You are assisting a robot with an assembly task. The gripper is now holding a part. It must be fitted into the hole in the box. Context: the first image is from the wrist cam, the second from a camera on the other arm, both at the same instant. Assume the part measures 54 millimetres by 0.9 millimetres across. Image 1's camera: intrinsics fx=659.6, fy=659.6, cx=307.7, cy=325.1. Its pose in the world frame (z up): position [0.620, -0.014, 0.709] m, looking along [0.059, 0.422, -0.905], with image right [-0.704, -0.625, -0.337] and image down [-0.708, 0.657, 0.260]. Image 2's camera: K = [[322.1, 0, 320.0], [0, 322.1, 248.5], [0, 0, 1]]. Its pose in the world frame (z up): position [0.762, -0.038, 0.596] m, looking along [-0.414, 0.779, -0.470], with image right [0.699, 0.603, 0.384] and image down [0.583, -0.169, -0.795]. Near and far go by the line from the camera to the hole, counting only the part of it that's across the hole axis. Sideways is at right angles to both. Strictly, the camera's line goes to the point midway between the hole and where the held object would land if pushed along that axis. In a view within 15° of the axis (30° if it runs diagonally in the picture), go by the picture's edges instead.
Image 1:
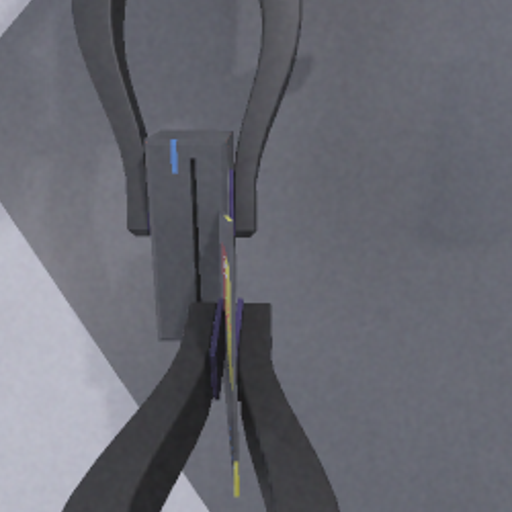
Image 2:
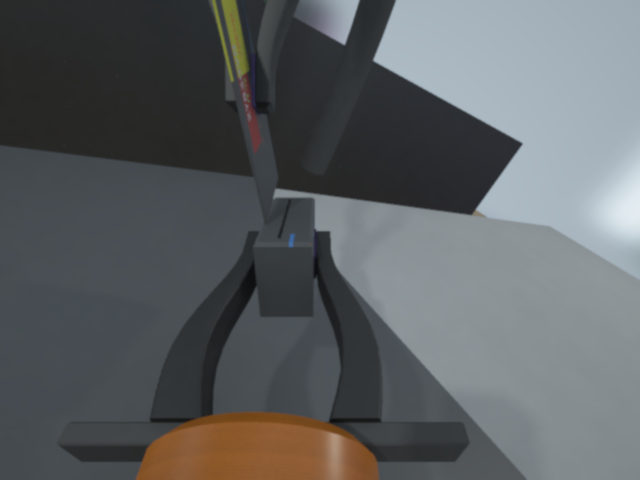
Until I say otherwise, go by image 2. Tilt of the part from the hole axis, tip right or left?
Right
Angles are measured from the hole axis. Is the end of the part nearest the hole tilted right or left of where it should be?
right
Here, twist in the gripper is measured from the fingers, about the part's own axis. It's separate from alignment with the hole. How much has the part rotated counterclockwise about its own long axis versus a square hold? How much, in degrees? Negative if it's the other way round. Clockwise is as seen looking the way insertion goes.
+1
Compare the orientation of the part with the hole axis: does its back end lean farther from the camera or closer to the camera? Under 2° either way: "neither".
Closer
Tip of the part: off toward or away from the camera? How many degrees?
Away, 8°
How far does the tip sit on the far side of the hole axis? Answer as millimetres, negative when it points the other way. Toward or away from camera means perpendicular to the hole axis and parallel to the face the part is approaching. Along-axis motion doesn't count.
+15.2
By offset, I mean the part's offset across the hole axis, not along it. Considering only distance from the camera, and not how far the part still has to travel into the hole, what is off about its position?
It is too far from the camera
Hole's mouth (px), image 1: (196, 247)
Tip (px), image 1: (222, 295)
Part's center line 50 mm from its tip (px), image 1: (227, 327)
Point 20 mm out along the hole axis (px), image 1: (188, 264)
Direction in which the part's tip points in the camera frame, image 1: [-0.15, -0.20, 0.97]
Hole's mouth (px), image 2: (285, 215)
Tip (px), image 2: (272, 198)
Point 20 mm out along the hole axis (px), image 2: (283, 175)
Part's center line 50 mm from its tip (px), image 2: (251, 96)
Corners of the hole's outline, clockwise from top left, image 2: (288, 199), (291, 199), (280, 237), (277, 237)
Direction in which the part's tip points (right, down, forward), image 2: [0.10, 0.81, 0.58]
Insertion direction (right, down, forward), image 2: [0.00, 0.90, 0.44]
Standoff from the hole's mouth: 4.4 mm
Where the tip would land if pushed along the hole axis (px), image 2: (273, 206)
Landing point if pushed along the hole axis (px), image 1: (223, 291)
